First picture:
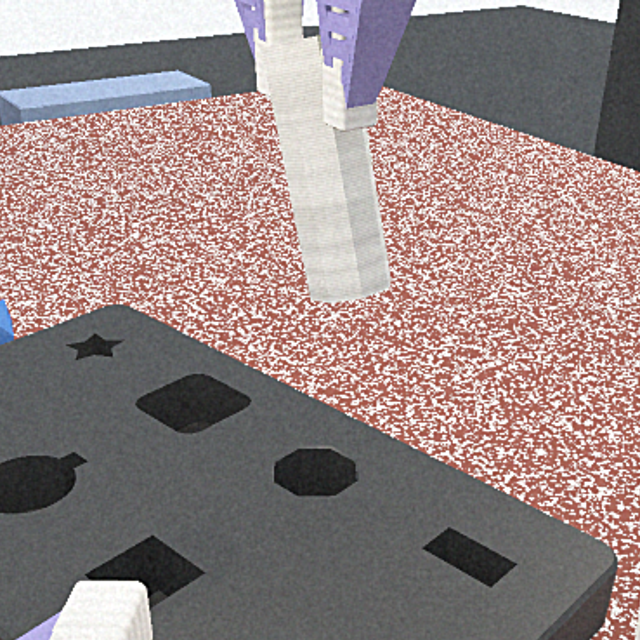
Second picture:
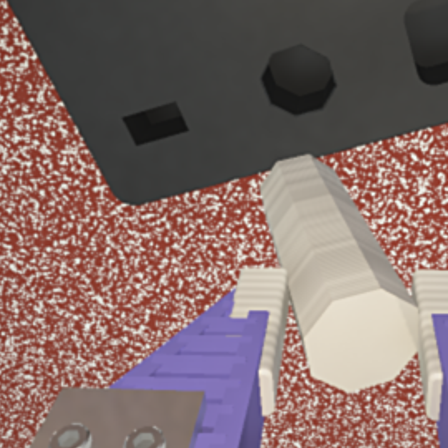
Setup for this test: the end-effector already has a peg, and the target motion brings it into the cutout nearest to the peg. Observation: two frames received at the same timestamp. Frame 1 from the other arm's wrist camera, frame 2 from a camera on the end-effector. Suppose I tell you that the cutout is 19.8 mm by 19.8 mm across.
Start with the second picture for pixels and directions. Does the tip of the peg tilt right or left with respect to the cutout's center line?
left

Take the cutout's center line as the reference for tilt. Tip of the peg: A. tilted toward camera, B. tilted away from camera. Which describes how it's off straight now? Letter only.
B

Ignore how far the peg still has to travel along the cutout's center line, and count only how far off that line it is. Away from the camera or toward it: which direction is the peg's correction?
Toward the camera.

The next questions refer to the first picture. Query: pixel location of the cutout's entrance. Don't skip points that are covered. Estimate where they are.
(315, 470)

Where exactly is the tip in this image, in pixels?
(351, 289)

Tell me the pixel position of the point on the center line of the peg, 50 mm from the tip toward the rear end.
(308, 53)

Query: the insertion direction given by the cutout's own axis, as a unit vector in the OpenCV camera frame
[-0.01, 0.85, 0.53]

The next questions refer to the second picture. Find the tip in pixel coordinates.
(299, 192)

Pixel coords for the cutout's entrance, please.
(298, 82)

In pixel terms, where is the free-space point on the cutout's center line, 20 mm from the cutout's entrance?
(293, 109)

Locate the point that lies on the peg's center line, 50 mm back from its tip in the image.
(359, 330)

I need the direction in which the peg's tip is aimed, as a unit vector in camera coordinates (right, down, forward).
[-0.20, -0.38, 0.90]

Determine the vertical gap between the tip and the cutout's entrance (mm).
43.9 mm

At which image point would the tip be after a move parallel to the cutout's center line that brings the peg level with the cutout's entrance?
(309, 116)

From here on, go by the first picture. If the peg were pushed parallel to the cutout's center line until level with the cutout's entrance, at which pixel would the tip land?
(346, 451)

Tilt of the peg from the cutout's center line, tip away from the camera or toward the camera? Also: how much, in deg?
toward, 10.2°

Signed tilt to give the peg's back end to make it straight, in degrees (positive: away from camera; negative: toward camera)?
-10.2°
